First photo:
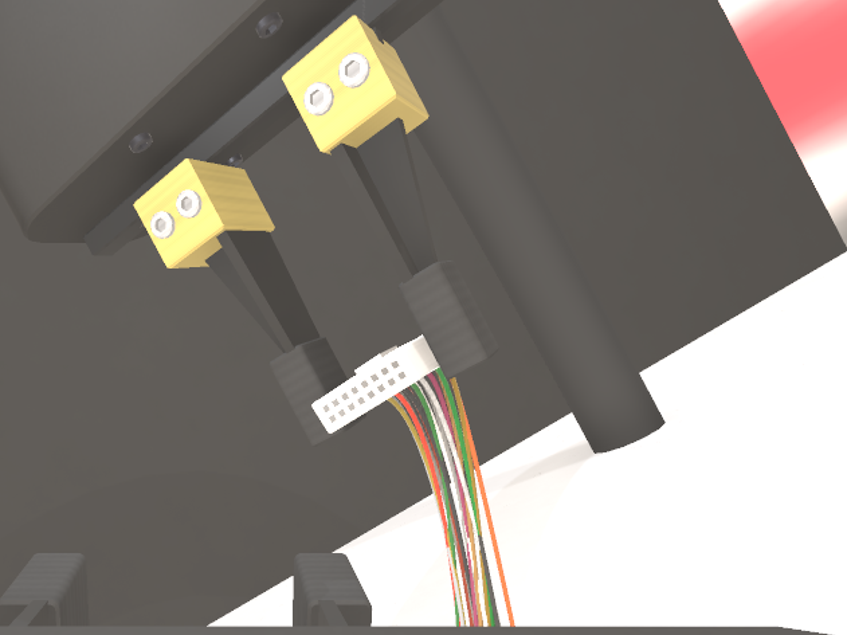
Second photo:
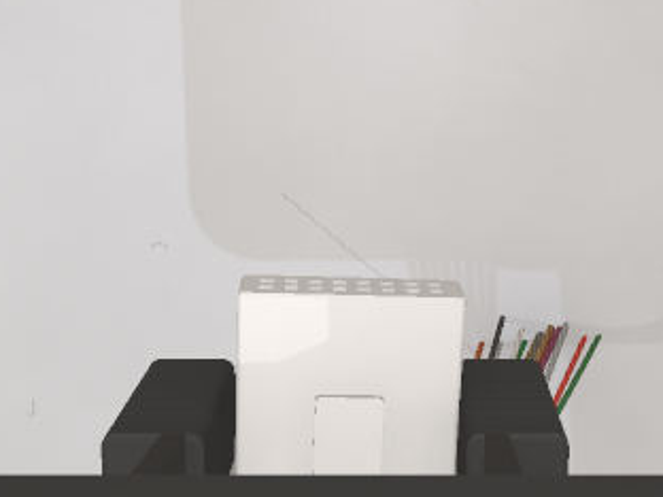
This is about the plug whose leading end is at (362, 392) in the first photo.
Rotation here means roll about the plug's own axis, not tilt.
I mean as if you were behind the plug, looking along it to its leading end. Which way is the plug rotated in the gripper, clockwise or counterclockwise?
clockwise
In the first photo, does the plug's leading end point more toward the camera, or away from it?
toward
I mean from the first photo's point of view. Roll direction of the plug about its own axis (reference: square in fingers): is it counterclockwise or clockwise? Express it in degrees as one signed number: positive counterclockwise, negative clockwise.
4.4
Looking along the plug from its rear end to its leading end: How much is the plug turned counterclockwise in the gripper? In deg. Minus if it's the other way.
-4.4
